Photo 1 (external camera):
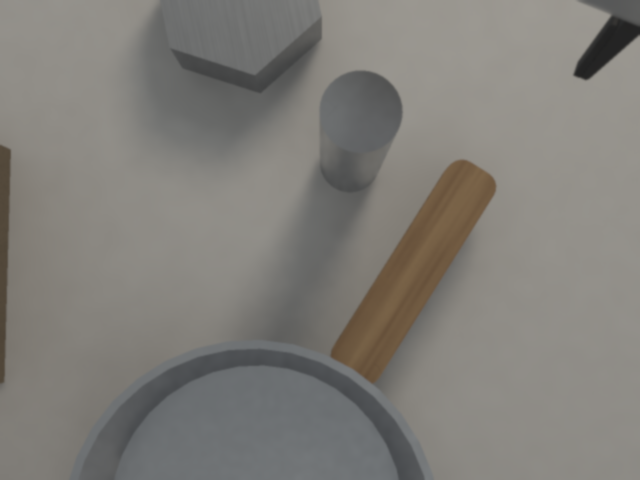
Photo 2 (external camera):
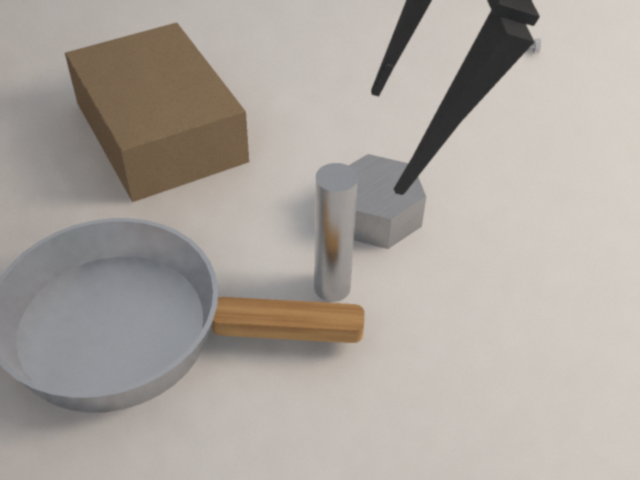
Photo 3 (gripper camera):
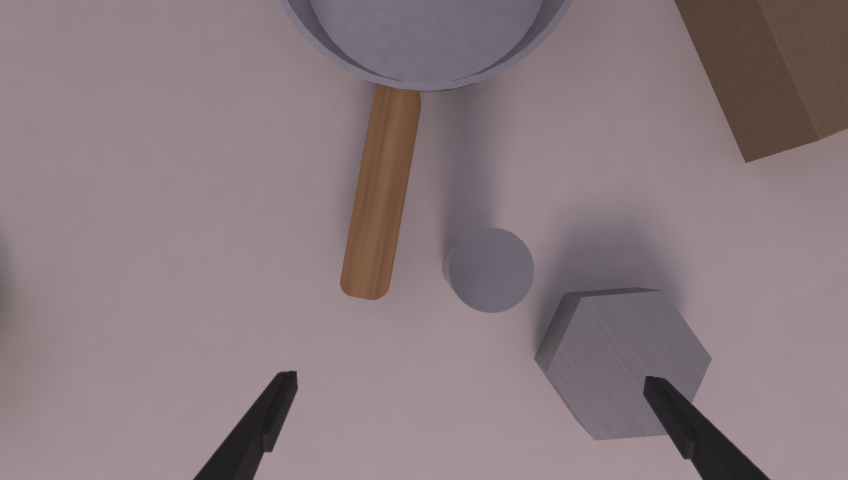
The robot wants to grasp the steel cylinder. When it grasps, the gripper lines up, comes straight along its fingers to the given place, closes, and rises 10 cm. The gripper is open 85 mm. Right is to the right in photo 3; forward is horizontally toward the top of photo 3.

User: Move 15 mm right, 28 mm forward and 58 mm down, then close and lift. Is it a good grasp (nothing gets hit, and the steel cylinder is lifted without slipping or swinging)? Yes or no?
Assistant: Yes
